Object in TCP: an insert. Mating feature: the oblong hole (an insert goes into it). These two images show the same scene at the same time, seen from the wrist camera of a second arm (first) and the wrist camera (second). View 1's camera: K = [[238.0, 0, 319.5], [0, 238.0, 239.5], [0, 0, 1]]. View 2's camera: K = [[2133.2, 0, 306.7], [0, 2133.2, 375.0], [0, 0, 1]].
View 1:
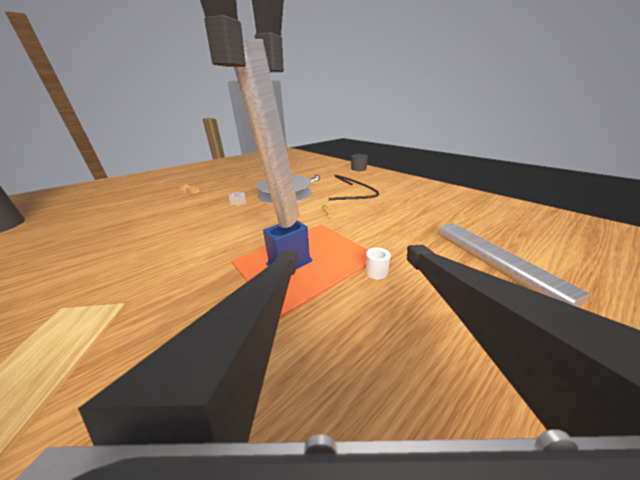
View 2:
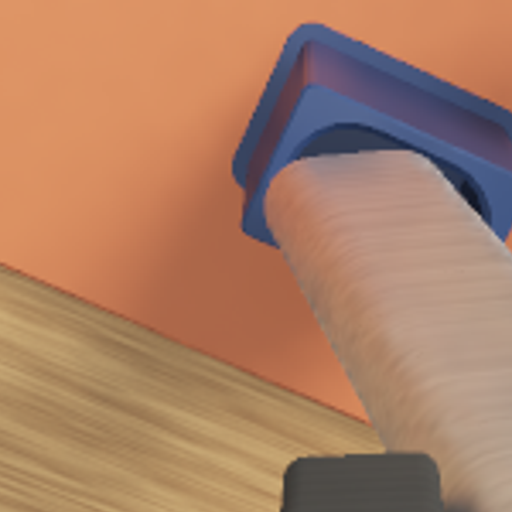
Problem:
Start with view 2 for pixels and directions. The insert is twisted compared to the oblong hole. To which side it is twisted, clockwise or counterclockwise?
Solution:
Counterclockwise
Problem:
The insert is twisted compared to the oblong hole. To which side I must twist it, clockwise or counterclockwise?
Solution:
Clockwise
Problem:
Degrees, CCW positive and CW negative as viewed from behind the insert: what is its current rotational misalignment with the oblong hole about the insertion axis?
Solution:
27.7°
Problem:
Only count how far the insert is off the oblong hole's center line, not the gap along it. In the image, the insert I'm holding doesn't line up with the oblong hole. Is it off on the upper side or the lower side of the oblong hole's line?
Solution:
upper
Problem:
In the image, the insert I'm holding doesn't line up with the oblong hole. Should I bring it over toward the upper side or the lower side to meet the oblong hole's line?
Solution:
lower
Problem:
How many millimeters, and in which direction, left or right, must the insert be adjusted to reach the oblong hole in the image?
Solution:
4 mm, right
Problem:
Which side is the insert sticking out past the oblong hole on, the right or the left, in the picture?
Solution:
left
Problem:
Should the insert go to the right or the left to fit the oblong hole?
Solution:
It should go to the right.
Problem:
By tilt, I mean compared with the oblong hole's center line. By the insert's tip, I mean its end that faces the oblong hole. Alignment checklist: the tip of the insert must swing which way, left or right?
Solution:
right
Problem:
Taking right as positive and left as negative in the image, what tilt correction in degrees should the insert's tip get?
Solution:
9.0°
